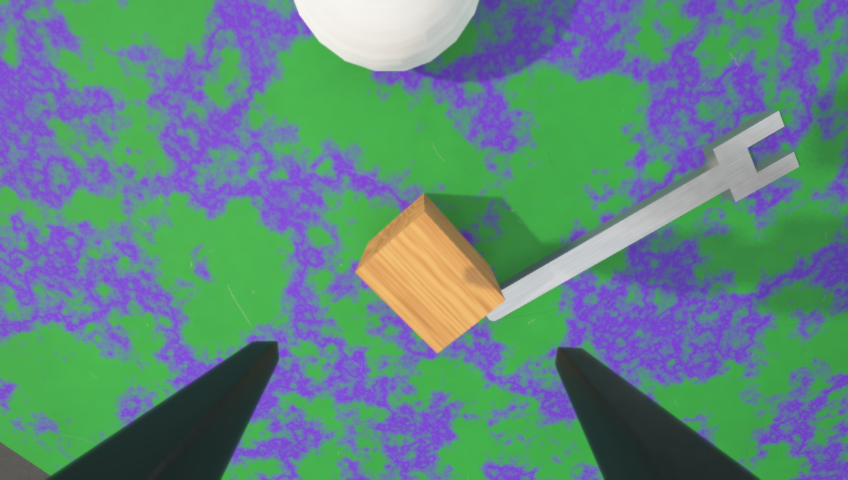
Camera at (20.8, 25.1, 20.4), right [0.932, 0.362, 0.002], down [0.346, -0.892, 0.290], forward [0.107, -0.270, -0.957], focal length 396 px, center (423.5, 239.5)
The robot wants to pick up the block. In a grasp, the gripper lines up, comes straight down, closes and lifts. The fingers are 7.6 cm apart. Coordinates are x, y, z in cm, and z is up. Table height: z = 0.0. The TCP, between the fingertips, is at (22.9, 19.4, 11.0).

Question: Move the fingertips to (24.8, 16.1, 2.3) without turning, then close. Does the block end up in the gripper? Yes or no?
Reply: No
